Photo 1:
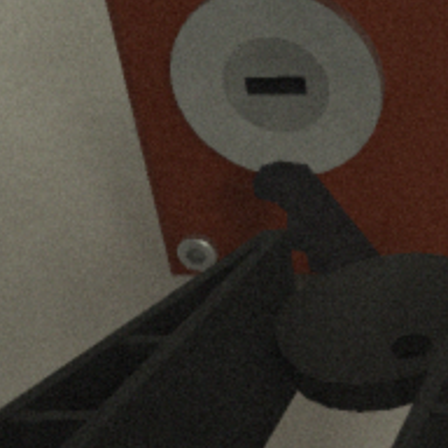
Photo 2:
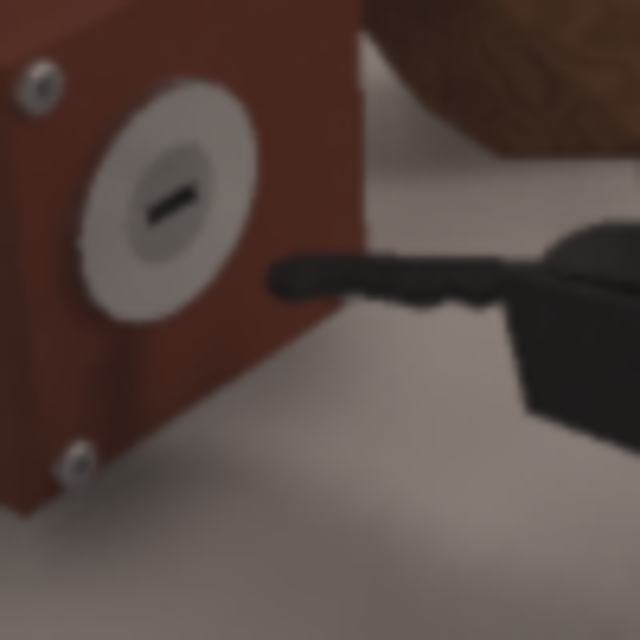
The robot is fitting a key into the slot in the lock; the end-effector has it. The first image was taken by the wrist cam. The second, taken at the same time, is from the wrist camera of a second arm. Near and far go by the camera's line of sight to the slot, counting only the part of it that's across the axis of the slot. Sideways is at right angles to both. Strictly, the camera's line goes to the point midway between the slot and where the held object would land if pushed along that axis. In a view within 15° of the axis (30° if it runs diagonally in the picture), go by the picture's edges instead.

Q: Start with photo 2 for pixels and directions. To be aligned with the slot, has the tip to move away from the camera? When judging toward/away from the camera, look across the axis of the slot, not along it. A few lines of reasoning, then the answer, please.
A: Photo 2: tip at [268, 278], slot at [171, 204]
Photo 1: tip at [271, 171], slot at [276, 85]
Let g be the gap along the axis, d the offset away from photo 2's camera, and s the offset downward in photo 2
s ≈ 2.8 mm
In photo 2 it looks 12.2 mm out along the axis: 0.79 g + 0.61 d = 12.2
In photo 1 it looks 4.2 mm across the axis (right is positive): 0.99 d - 0.15 s = 4.2
Solving: g = 11.8 mm, d = 4.7 mm
Answer: No
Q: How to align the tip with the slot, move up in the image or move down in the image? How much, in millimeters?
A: Up, 2.8 mm
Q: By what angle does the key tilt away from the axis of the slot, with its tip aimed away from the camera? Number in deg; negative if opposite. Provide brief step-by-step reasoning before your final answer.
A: If it were straight, the key would be seen about 55° from end-on
It's seen about 80° from end-on
Its tail end leans 80 - 55 = 25° away from the camera, so its tip points towards the camera
Answer: -25
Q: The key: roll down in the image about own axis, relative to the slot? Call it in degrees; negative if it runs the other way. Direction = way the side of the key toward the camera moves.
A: 1
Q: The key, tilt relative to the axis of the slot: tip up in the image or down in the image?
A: Down
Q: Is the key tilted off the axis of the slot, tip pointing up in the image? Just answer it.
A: No
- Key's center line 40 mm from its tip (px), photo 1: [396, 337]
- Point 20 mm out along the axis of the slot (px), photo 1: [231, 169]
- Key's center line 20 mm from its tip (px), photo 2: [463, 285]
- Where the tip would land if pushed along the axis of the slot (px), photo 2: [184, 239]
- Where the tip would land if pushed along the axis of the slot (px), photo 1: [295, 122]
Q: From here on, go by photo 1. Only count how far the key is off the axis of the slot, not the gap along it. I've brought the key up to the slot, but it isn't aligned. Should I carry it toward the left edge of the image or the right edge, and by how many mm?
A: The left edge, 4.1 mm
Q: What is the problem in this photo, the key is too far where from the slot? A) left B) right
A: B
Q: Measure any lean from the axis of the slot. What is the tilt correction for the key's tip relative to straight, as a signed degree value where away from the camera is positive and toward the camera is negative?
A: -20°
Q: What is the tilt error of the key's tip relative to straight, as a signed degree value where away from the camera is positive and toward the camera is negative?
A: +20°
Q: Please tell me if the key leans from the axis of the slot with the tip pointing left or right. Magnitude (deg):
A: Left, 26 degrees
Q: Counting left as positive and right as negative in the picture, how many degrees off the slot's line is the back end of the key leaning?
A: -26°
